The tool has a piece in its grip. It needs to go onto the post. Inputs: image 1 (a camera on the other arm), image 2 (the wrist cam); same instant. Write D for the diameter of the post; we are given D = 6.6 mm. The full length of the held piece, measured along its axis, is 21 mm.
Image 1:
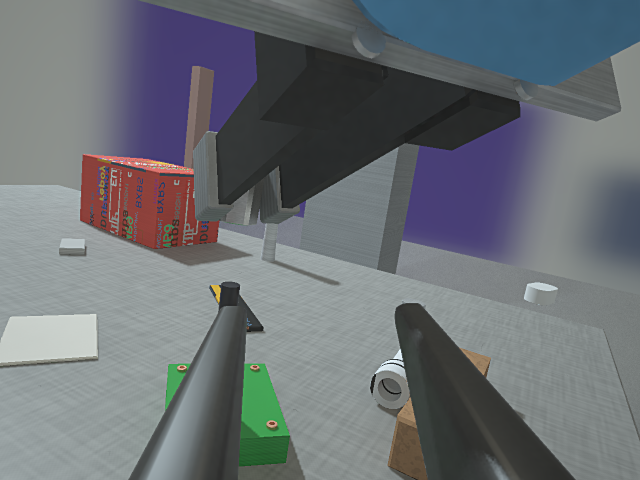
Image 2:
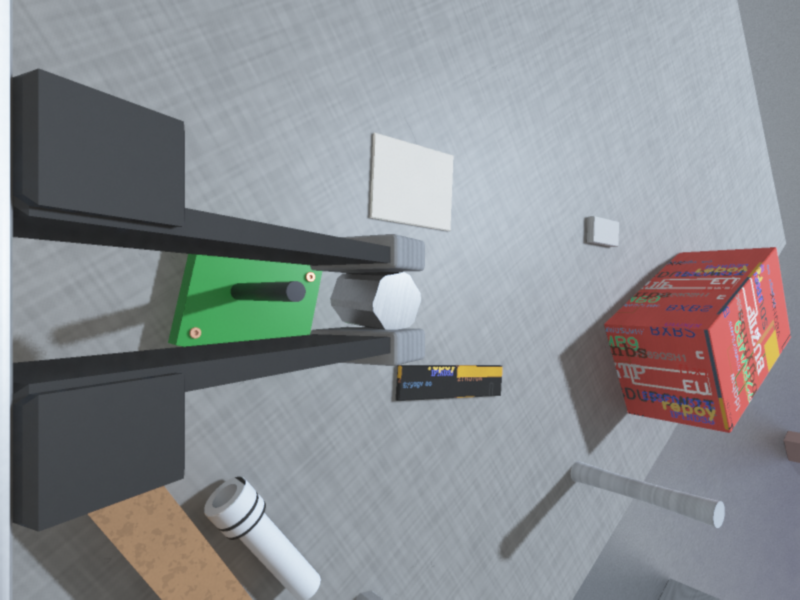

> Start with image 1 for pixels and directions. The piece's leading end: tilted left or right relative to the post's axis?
Left
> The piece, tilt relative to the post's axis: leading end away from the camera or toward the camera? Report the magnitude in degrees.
Toward, 1°
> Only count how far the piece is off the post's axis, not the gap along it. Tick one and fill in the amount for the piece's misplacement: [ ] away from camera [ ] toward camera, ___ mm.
Away from camera, 7.4 mm
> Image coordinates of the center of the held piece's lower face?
(234, 221)
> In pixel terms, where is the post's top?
(230, 284)
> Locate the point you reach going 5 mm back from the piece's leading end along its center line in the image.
(236, 207)
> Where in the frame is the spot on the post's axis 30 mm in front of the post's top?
(240, 199)
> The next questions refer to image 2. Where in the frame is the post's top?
(296, 291)
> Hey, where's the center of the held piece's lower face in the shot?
(353, 296)
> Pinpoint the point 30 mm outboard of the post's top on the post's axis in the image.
(348, 291)
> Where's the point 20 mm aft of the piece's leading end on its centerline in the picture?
(395, 301)
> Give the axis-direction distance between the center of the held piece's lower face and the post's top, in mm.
21.2 mm
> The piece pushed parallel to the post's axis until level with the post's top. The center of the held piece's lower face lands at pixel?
(317, 296)
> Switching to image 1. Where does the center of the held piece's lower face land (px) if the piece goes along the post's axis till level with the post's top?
(228, 277)
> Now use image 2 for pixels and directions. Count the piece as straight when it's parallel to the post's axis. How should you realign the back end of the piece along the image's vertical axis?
Tilt it up
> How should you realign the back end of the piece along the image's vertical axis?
Tilt it up
